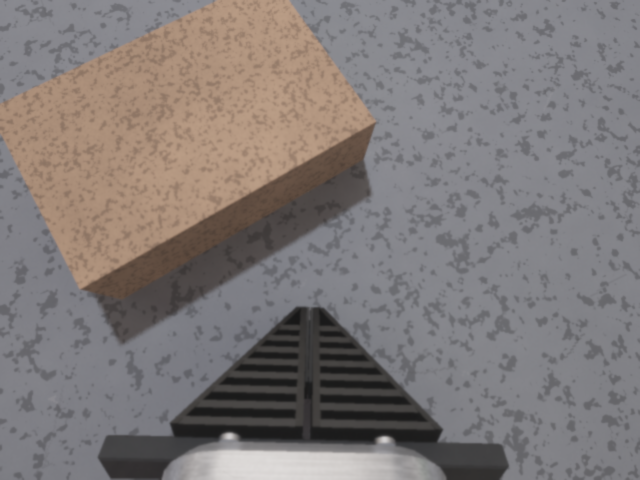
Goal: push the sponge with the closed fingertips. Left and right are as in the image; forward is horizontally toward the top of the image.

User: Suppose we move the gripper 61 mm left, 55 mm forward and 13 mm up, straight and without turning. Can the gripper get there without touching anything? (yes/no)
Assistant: no
